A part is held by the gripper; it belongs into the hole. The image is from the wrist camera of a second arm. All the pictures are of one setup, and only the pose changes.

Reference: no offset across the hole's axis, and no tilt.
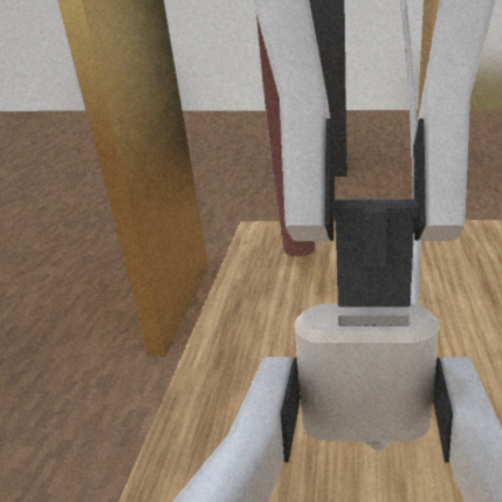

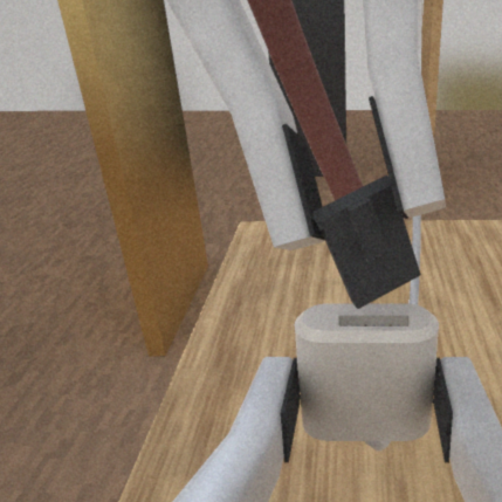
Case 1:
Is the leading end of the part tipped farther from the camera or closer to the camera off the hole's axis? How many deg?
Farther, 9°

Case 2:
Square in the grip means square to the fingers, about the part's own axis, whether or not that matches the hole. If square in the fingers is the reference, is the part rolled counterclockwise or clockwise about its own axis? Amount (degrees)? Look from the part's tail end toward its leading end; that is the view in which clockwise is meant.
Counterclockwise, 23°

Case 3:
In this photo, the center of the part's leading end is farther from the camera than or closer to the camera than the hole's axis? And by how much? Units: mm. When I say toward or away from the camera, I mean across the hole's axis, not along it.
0 mm

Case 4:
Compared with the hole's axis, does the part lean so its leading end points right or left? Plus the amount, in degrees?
Right, 17°

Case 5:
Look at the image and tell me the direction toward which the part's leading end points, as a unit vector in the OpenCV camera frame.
[0.30, 0.75, 0.59]

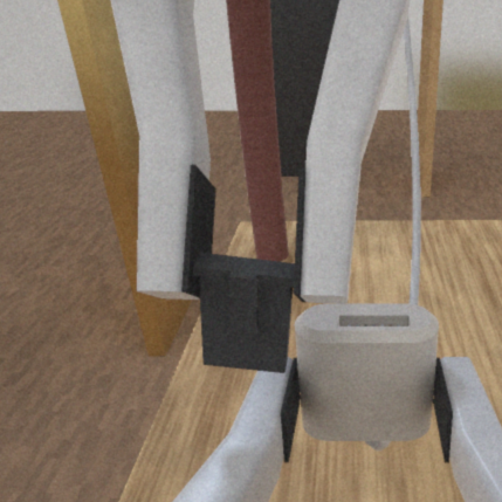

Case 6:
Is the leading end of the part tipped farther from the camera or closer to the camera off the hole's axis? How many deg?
Farther, 7°

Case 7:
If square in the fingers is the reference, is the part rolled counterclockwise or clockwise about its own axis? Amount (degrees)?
0°

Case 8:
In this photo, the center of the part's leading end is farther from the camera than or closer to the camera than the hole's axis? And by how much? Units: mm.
Closer, 15 mm

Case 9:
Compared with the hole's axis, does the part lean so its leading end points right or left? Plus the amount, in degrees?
Left, 7°

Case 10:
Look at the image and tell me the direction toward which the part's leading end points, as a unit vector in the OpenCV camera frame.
[-0.14, 0.81, 0.57]

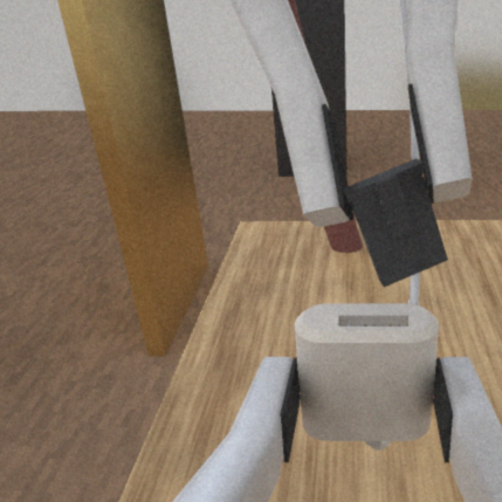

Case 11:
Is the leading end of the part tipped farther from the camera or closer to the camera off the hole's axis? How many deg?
0°

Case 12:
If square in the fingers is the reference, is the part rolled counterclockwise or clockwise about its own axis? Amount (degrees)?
Counterclockwise, 14°

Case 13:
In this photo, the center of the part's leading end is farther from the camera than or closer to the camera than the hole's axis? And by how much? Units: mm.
Farther, 7 mm

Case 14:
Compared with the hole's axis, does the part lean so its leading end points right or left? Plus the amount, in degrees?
Right, 19°

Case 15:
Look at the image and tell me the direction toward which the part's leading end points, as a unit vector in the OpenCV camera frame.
[0.32, 0.84, 0.44]

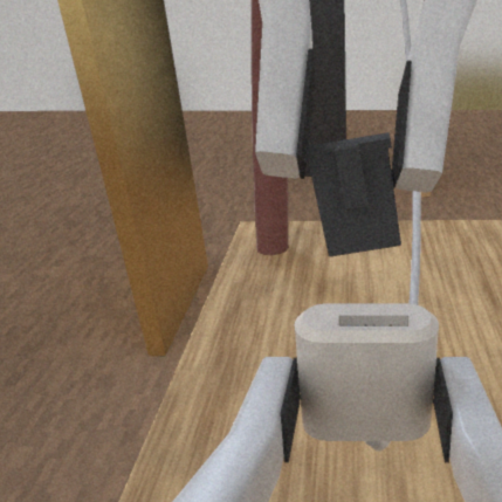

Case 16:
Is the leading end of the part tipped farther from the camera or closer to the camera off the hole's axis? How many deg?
0°

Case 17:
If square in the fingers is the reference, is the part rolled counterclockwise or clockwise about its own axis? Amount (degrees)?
Counterclockwise, 2°

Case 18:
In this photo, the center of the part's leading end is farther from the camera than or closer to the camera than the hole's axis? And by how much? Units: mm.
Farther, 4 mm

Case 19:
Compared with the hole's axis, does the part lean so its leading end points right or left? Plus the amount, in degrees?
Right, 9°

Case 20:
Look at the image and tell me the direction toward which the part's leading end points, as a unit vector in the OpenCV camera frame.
[0.16, 0.86, 0.49]

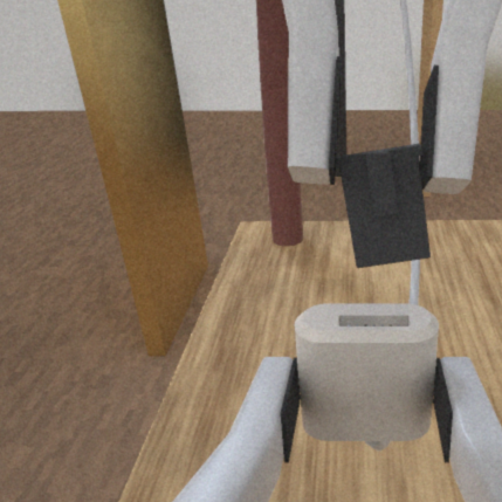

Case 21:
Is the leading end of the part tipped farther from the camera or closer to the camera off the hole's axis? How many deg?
Closer, 10°

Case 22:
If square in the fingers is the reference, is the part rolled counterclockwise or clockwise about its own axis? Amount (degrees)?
Clockwise, 2°

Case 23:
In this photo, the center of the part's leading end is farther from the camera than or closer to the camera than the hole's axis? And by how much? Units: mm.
Farther, 1 mm

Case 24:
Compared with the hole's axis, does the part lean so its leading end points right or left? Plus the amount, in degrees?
Right, 9°

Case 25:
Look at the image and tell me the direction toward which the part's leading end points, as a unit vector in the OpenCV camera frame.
[0.15, 0.93, 0.32]

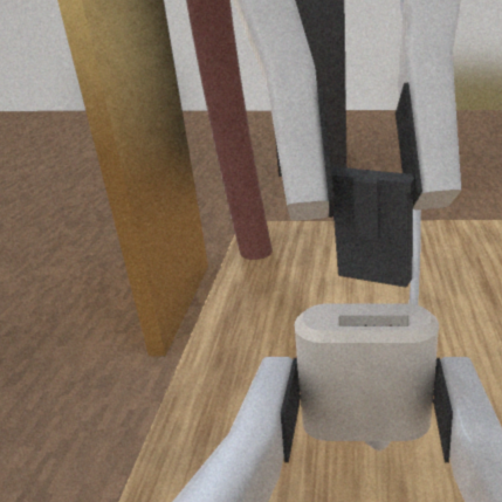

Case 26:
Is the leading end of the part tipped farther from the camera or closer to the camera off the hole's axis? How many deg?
Farther, 2°

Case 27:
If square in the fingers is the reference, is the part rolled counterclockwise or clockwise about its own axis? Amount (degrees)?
Clockwise, 29°

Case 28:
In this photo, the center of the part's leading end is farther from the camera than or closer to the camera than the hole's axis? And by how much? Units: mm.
0 mm

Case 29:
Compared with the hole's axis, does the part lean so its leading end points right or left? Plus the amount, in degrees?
Right, 2°

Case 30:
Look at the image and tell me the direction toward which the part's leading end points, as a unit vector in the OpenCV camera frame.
[0.04, 0.85, 0.52]

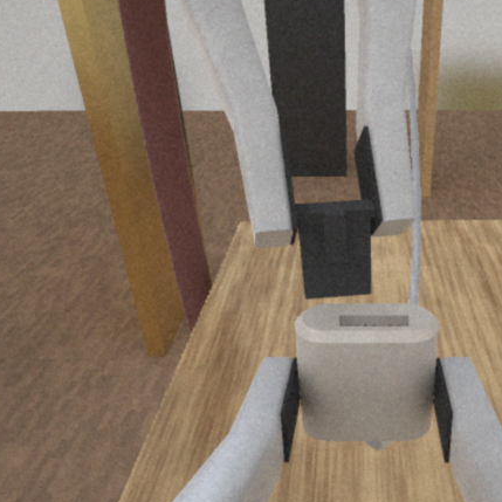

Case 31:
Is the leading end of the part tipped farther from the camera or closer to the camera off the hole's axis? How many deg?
Farther, 7°

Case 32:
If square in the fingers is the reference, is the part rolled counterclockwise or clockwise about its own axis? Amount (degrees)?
Clockwise, 7°

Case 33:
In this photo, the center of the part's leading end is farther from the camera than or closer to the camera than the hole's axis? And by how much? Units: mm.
Farther, 11 mm

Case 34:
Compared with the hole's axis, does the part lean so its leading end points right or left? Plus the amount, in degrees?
Right, 1°

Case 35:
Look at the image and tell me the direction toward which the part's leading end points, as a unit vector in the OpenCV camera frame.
[0.01, 0.81, 0.59]
